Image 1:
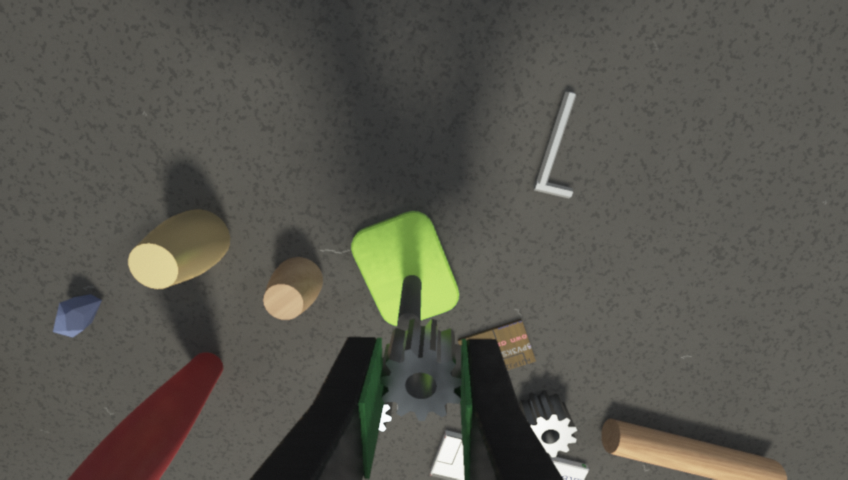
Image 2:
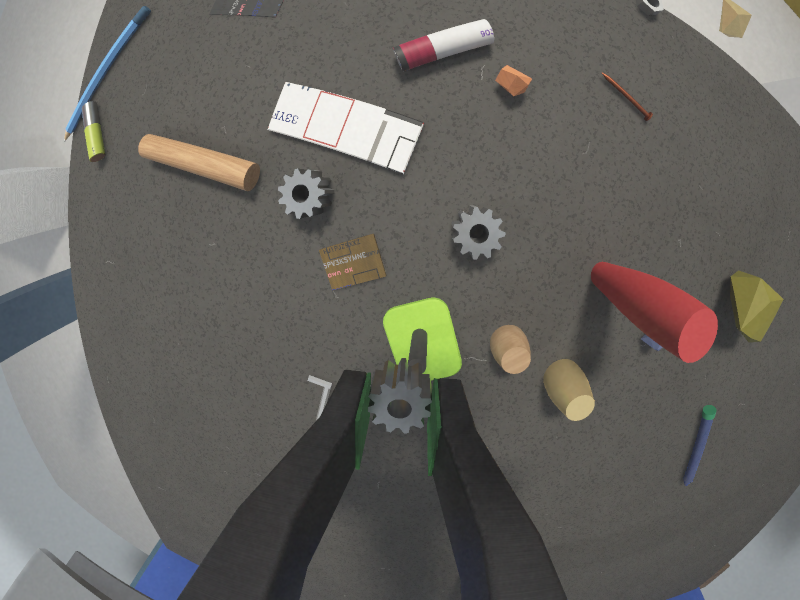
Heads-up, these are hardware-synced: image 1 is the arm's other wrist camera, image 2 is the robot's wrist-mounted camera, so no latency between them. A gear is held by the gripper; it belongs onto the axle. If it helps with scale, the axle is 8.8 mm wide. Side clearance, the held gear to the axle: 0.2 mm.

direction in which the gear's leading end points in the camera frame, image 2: [0.05, -0.32, 0.95]
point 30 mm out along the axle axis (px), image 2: [413, 405]
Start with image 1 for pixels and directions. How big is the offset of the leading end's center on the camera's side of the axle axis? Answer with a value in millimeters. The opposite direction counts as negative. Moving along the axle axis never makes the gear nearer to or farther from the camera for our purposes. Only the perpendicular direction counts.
-0.4
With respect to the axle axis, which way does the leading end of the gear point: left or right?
right
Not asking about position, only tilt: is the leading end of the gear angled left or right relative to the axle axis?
right
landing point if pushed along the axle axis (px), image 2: [404, 364]
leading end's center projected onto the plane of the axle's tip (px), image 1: [424, 325]
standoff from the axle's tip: 16.7 mm
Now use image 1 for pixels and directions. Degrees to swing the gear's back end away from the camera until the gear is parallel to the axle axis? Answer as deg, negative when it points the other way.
0
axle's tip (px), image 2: [416, 367]
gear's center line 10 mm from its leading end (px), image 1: [422, 370]
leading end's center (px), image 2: [401, 383]
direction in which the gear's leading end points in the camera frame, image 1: [0.05, -0.32, 0.95]
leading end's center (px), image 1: [423, 351]
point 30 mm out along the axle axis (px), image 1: [404, 375]
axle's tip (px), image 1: [408, 323]
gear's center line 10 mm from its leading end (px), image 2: [400, 397]
